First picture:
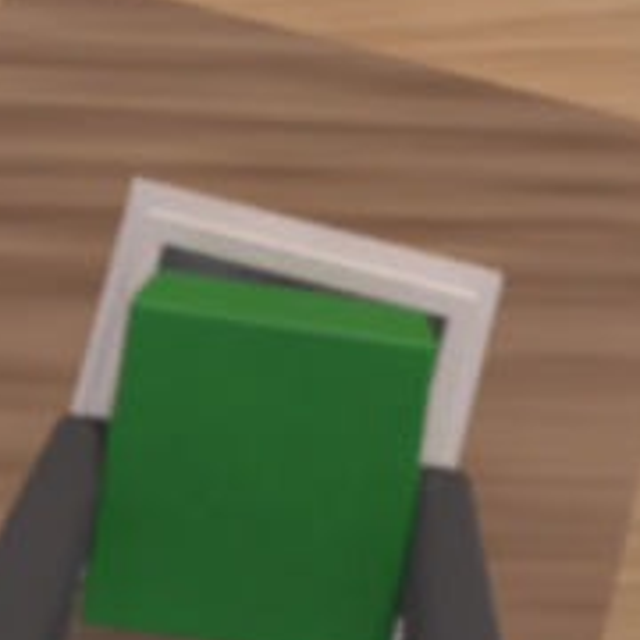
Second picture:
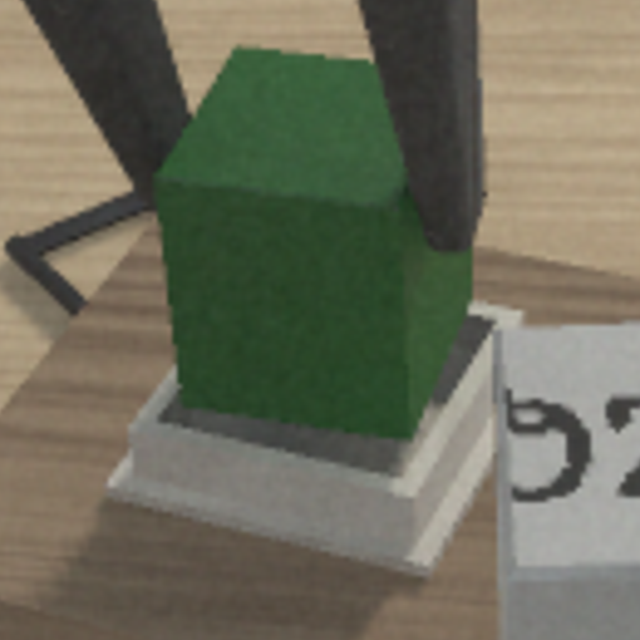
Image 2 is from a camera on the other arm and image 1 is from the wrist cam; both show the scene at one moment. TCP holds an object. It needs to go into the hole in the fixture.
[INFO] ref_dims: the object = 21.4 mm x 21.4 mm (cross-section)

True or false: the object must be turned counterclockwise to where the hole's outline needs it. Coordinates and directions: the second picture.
False

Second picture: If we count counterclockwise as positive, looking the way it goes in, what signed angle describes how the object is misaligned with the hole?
6°
